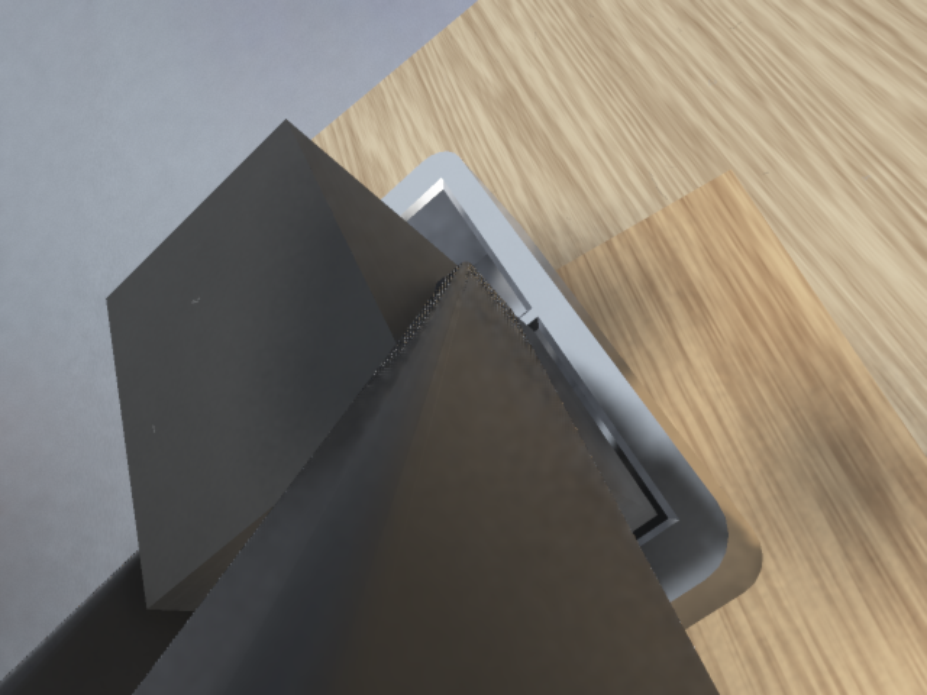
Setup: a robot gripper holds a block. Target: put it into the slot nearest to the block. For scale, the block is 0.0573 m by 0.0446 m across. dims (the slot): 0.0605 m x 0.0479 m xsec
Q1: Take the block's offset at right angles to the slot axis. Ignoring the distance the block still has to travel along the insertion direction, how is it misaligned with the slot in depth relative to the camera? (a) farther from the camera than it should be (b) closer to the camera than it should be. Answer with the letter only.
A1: b
